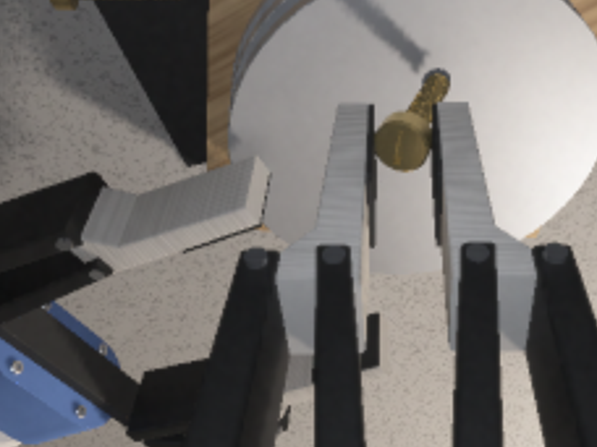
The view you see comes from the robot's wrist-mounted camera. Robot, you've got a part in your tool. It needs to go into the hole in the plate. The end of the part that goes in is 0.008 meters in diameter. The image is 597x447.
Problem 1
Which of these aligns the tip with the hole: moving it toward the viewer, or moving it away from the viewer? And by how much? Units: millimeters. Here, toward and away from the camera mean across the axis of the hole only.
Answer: away, 0.9 mm
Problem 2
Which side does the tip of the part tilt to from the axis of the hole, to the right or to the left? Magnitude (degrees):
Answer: right, 19.5 degrees
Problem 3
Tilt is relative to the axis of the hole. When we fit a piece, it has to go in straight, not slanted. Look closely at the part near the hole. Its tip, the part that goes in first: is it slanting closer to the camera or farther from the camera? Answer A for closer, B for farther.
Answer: B
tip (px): (437, 84)
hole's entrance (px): (436, 81)
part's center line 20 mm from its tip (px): (422, 110)
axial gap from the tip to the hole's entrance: 3.5 mm
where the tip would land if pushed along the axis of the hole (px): (435, 78)
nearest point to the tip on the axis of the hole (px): (438, 87)
